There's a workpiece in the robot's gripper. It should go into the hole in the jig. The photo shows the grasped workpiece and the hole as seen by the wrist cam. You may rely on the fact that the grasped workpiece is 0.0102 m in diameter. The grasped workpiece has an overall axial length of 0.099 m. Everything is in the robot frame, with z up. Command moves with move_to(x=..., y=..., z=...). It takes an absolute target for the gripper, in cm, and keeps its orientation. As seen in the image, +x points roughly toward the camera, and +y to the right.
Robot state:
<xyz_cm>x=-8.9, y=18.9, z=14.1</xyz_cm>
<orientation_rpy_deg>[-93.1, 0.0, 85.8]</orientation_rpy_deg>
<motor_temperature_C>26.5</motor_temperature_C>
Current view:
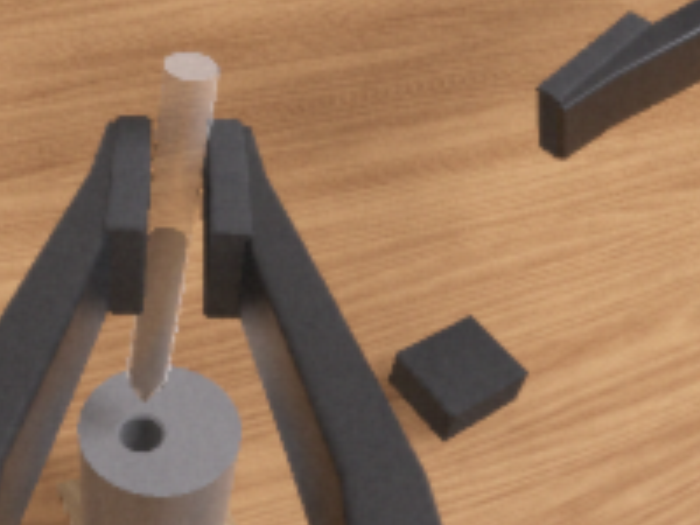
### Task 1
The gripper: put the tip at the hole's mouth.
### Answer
move_to(x=-8.6, y=18.8, z=13.0)

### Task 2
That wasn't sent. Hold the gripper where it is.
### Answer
move_to(x=-8.9, y=18.9, z=14.1)
